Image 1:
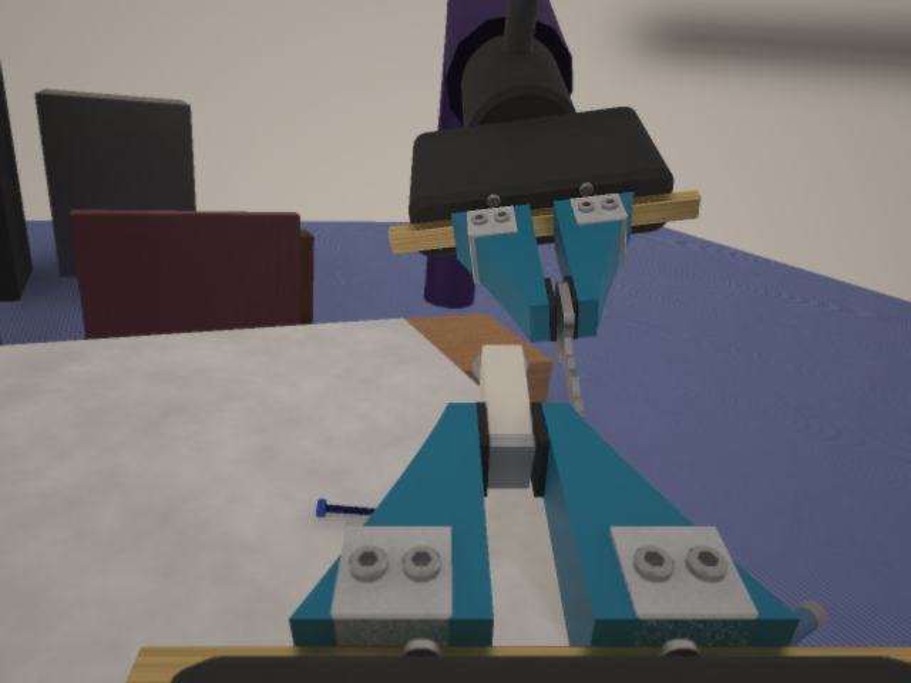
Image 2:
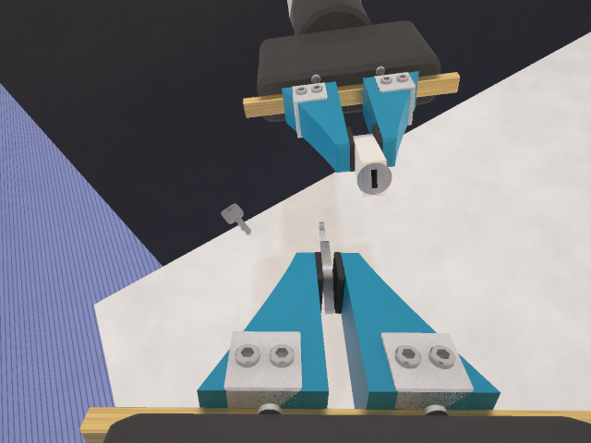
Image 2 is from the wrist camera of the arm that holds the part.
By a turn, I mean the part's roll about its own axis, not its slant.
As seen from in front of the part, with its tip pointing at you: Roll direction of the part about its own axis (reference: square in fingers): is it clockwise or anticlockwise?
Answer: clockwise
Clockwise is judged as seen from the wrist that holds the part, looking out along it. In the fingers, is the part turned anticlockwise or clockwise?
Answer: anticlockwise
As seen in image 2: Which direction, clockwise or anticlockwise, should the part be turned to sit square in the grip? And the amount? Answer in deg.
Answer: clockwise, 6°
